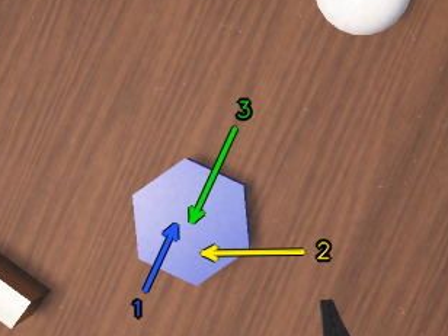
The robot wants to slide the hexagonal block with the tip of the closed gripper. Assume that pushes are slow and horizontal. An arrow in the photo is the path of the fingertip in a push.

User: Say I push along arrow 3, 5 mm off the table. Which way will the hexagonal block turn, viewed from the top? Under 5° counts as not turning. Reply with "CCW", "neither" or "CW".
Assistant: neither
